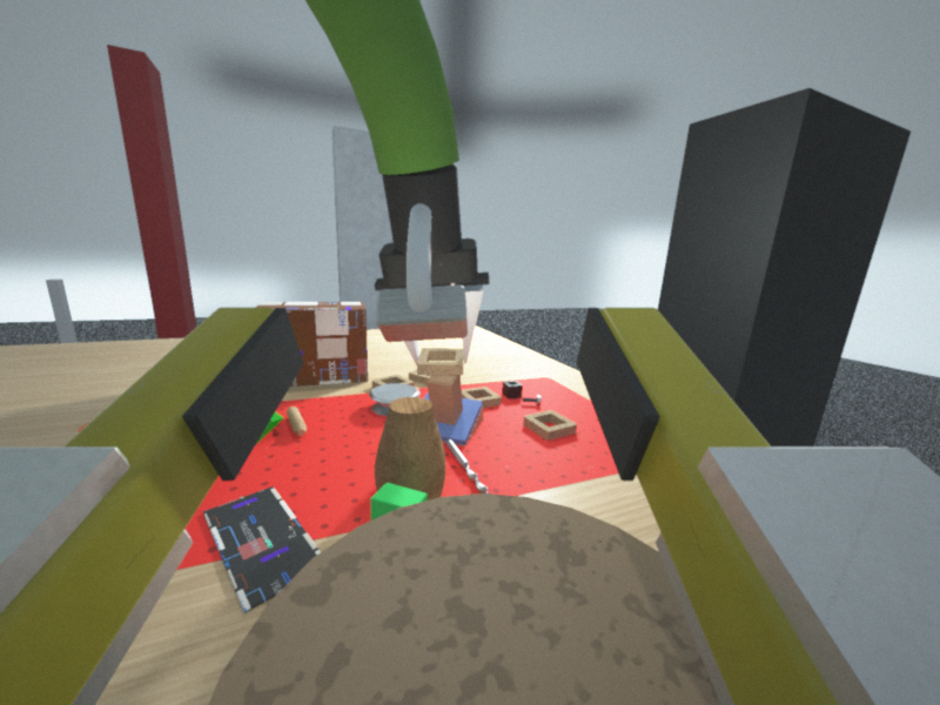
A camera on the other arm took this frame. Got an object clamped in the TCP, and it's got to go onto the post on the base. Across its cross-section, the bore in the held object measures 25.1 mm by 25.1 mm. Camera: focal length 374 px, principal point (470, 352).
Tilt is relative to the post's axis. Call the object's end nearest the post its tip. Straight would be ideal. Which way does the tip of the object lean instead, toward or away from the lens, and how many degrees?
Toward the lens, 10°
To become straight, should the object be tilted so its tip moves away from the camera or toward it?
It should be tilted so its tip moves away from the camera.
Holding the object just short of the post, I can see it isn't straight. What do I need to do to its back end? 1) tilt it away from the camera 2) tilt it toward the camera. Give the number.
2
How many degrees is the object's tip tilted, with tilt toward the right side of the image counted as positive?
-5°
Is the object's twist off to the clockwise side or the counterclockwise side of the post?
counterclockwise
